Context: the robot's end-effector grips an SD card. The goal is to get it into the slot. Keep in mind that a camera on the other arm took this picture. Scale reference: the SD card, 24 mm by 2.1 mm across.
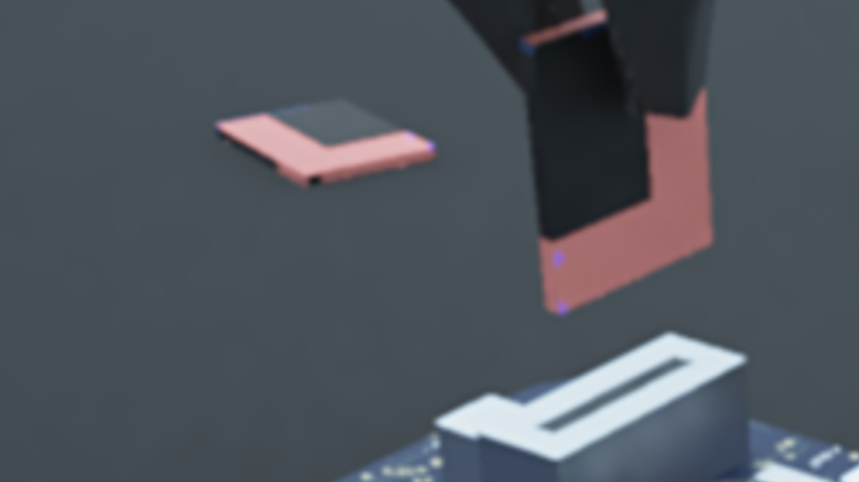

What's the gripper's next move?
Swing the SD card's top 6° away from the camera, pivoting on its bottom. Turn it 6° counterclockwise, as seen from its top. Move the SD card 2.8 mm left. Then slide it straight in.

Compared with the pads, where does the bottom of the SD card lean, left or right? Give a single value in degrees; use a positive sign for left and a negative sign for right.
0

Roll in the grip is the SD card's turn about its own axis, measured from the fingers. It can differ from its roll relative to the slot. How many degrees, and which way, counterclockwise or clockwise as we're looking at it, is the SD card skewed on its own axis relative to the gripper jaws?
26 degrees clockwise

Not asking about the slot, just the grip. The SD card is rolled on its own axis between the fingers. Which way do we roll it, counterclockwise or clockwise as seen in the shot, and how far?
Counterclockwise, 26°
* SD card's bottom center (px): (631, 275)
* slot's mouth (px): (616, 393)
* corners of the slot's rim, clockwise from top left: (532, 427), (674, 355), (695, 361), (554, 434)
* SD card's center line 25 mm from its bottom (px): (616, 73)
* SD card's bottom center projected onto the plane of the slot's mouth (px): (640, 390)
